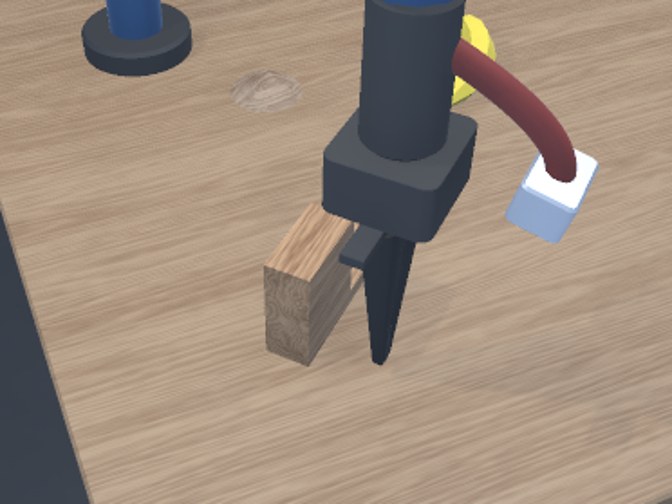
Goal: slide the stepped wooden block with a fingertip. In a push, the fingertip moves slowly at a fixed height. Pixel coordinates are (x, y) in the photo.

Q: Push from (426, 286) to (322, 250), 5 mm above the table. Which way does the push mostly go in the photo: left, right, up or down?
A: left

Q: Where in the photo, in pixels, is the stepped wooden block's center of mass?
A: (318, 278)

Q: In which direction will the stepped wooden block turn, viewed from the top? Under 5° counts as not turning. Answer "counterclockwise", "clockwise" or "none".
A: counterclockwise
